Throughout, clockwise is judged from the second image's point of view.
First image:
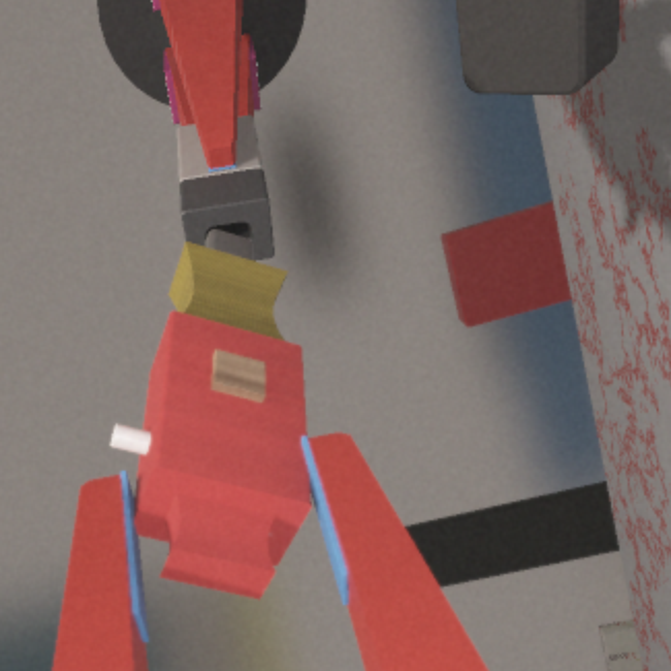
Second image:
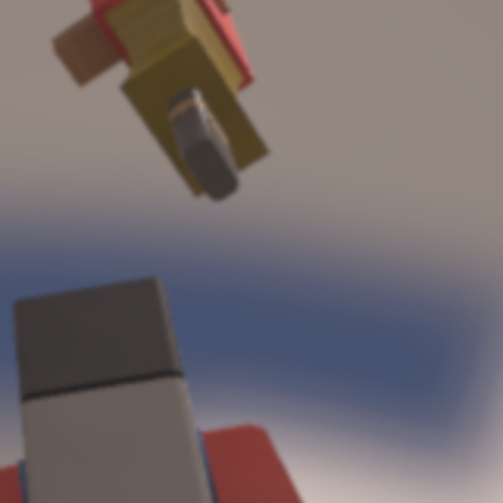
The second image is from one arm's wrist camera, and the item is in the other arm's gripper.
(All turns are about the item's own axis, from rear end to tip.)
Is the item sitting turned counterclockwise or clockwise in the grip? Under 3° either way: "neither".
Counterclockwise
